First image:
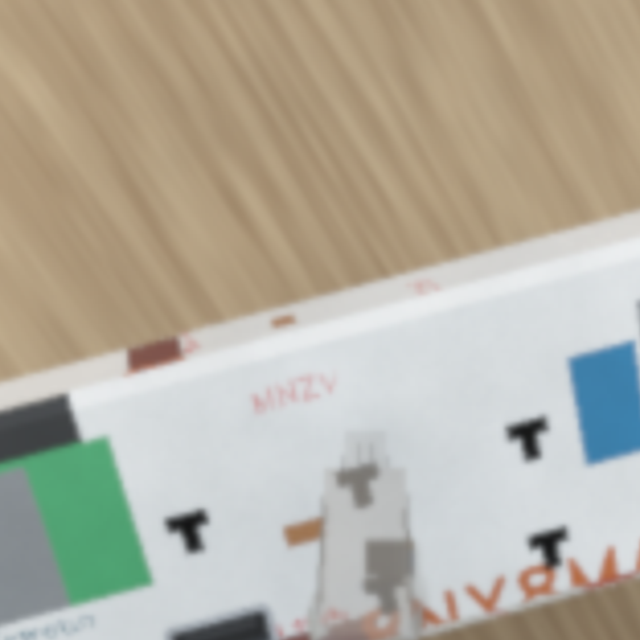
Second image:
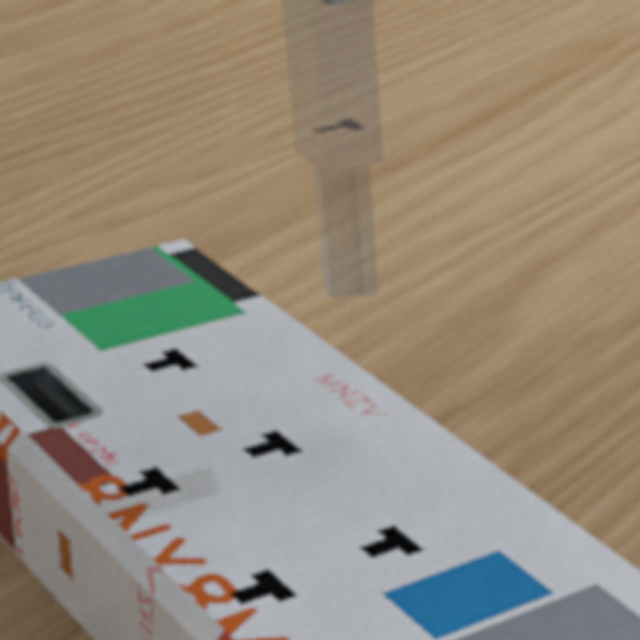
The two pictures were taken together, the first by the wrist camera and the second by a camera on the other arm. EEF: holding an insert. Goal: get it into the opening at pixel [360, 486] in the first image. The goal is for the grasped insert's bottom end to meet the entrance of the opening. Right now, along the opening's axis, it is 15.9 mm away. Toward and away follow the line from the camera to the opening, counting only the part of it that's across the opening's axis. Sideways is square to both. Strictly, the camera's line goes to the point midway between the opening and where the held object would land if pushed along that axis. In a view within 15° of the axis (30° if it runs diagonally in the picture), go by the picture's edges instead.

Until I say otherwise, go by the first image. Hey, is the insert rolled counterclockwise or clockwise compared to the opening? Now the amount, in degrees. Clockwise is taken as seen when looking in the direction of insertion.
Clockwise, 13°
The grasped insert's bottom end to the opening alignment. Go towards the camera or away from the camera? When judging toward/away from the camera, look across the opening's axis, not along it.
Away
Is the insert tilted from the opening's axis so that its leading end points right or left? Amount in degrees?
Right, 9°
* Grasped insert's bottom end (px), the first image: (365, 450)
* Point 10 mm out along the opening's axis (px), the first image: (372, 511)
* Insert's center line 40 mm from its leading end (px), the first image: (365, 596)
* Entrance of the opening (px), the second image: (269, 446)
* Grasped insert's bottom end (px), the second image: (349, 292)
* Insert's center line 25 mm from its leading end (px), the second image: (329, 43)
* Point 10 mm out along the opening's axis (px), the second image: (269, 363)
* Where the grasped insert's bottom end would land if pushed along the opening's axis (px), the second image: (344, 426)
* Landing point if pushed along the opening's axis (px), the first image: (346, 414)
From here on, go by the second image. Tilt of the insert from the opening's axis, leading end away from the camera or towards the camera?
Towards
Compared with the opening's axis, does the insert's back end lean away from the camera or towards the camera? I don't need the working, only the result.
Away
